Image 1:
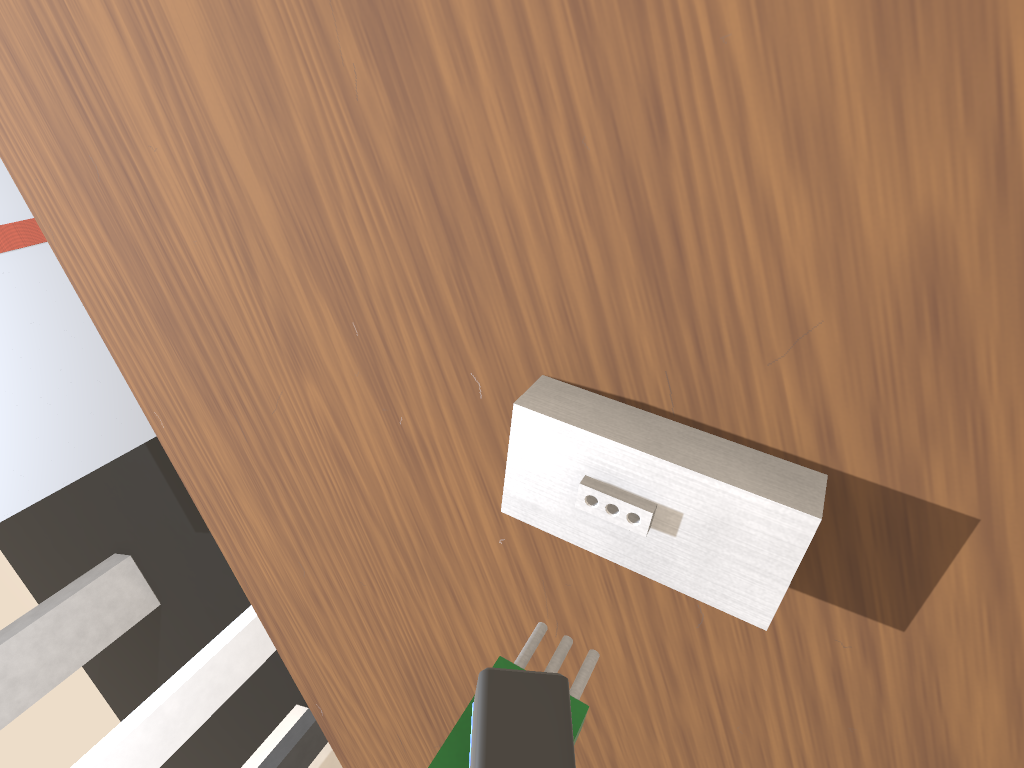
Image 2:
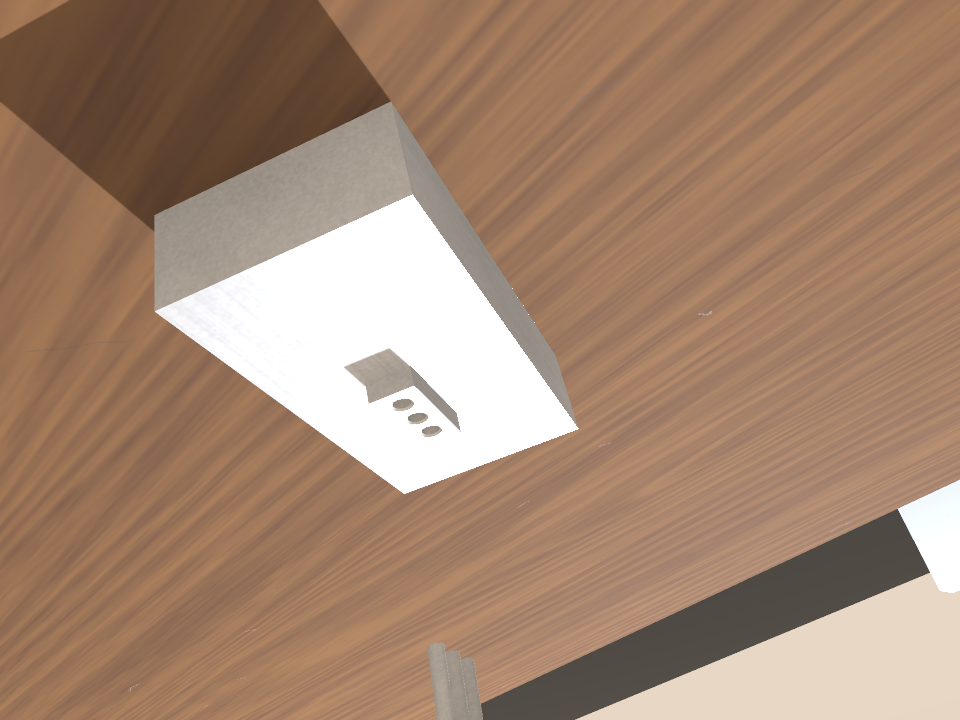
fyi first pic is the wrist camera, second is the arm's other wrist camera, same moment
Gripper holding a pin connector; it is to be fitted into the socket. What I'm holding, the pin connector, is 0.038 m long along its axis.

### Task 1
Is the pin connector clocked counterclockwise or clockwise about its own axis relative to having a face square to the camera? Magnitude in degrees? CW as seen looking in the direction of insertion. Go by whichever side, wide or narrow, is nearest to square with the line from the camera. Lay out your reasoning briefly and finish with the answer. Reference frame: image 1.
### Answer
Across its leading end, its midline runs from (538,624) to (598,656)
Square to the camera, that would run from (539,621) to (597,659)
So it's rolled about 8° counterclockwise
Answer: 8° counterclockwise
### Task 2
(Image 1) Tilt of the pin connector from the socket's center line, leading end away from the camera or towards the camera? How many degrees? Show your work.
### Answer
Leading end at (568,639)
10 mm back along its center line: (544,683)
If it were straight, that would be at (544,684)
The difference has a component of 1.5 px towards the camera
At about 3.39 px/mm, that's 1.5 / 3.39 = 0.4 mm
Its back end leans asin(0.4 / 10) = 2° that way, so its leading end points away from the camera
Answer: 2° away
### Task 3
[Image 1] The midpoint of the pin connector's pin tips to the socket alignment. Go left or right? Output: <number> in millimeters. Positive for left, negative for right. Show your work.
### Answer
Leading end at (568,639), socket at (612,510)
Gap along the axis ≈ 36.1 mm
Pushed straight in, it lands at (631,518)
Its miss has a component of 21.1 px right
Scale that way ≈ 4.58 px/mm
Offset = 21.1 / 4.58 = 4.6 mm
Answer: 4.6
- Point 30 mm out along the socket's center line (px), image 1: (558,603)
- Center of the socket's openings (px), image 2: (417,418)
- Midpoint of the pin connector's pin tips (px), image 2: (451,652)
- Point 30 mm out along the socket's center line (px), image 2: (455,612)
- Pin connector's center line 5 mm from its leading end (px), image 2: (457,694)
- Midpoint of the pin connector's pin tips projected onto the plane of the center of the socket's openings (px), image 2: (405,405)
